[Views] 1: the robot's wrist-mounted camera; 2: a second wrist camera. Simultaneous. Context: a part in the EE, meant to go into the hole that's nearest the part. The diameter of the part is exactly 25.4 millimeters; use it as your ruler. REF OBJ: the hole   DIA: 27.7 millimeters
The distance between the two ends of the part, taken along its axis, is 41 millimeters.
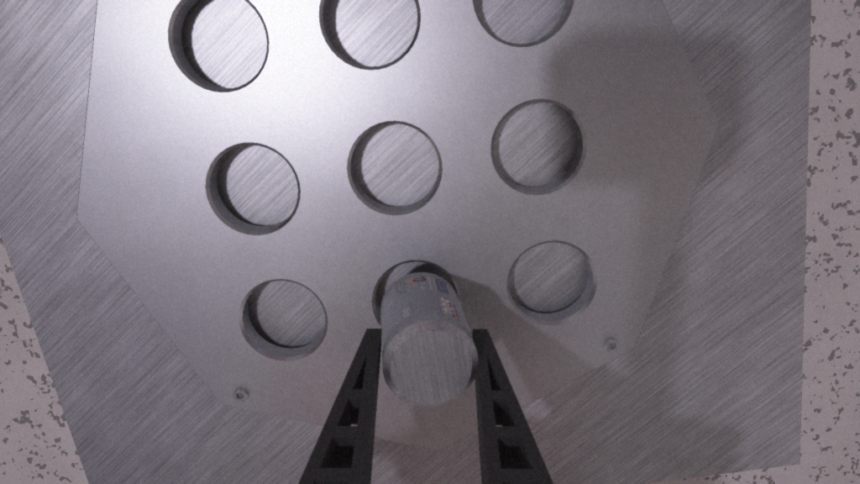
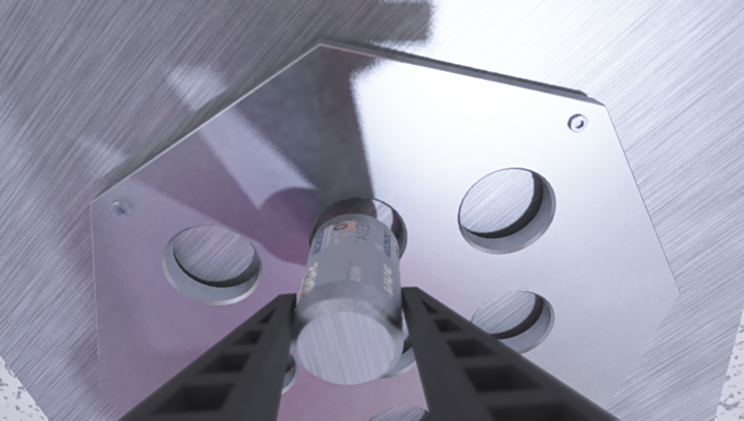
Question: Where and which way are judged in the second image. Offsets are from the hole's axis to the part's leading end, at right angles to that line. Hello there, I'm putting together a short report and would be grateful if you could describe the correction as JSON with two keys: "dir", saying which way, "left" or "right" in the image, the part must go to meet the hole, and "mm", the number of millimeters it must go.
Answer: {"dir": "right", "mm": 1}
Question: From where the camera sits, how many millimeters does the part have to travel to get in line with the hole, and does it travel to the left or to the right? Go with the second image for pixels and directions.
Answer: 1 mm, to the right
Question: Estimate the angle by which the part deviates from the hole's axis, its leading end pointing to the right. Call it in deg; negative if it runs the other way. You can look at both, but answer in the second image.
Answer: 5.0
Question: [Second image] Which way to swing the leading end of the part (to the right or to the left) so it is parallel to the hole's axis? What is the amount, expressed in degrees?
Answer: 5.0° left
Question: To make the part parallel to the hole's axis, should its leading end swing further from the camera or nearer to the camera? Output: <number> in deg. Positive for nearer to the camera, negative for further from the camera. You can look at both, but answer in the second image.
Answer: 0.6
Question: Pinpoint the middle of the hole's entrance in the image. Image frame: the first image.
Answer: [416, 302]
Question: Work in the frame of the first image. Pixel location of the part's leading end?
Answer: [419, 307]
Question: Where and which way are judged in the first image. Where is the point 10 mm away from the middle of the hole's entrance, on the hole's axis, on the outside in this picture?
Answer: [415, 314]
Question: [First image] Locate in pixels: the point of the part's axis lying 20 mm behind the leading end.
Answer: [424, 333]
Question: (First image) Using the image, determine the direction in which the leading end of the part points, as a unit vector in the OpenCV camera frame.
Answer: [-0.09, -0.28, 0.95]
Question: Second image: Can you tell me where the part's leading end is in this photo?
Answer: [355, 248]
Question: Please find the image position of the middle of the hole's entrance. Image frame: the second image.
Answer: [358, 240]
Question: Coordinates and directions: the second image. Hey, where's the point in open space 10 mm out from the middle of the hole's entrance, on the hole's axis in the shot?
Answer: [360, 259]
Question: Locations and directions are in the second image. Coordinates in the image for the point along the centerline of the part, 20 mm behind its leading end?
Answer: [351, 290]
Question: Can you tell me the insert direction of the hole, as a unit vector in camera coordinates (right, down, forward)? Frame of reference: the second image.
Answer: [-0.06, -0.48, 0.88]
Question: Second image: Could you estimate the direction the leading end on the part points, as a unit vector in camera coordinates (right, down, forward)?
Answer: [0.02, -0.47, 0.88]
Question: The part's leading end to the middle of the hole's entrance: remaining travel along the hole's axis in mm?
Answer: 4 mm
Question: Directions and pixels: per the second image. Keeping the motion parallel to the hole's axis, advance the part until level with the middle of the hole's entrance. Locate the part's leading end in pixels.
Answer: [354, 240]
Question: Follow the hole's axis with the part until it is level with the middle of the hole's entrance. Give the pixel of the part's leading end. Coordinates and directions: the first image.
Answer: [420, 302]
